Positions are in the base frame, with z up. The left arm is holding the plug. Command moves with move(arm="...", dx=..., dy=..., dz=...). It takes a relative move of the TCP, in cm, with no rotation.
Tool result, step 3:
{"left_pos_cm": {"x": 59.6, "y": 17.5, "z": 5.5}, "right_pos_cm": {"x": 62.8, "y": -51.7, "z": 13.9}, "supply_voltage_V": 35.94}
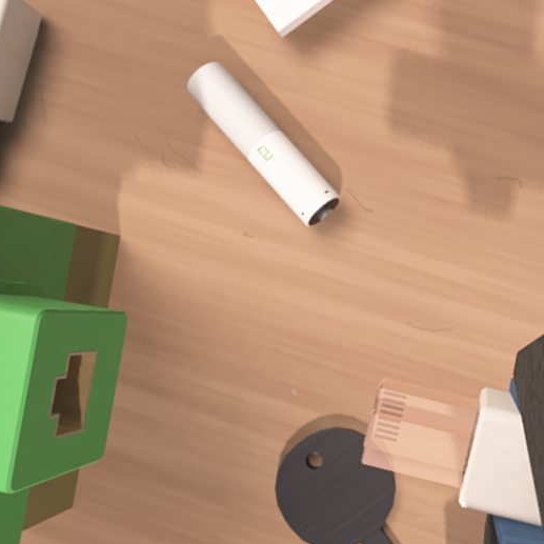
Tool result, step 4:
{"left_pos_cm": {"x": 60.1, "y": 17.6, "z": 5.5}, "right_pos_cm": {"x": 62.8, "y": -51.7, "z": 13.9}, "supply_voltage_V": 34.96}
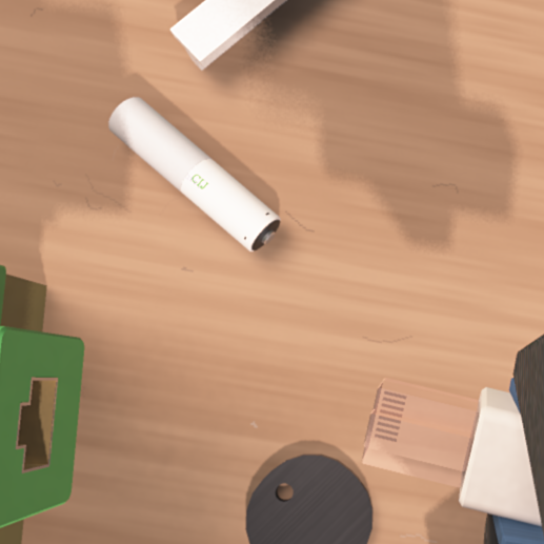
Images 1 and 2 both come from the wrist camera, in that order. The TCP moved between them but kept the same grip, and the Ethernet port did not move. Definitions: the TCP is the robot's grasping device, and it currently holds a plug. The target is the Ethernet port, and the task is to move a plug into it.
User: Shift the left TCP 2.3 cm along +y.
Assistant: move(arm="left", dx=0.0, dy=2.3, dz=0.0)
